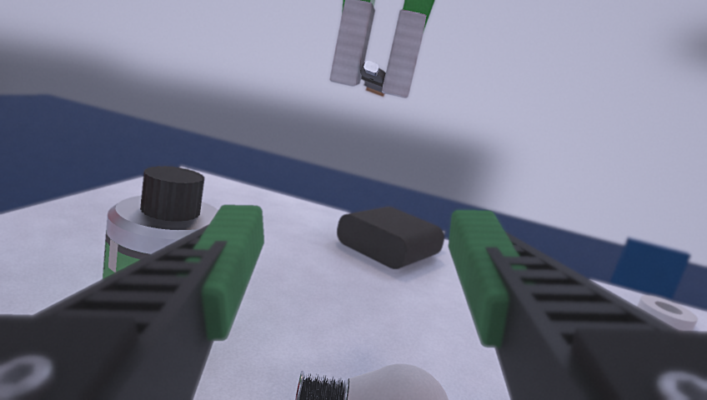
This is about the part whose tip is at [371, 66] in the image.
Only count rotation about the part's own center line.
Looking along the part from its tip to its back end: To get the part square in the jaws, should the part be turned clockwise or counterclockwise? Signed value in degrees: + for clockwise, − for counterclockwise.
-8
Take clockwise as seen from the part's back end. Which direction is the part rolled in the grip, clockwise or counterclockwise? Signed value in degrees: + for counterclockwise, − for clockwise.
8
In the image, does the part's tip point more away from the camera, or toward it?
toward
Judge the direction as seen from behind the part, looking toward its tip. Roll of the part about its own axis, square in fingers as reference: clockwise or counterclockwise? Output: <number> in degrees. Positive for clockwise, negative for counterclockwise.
-8
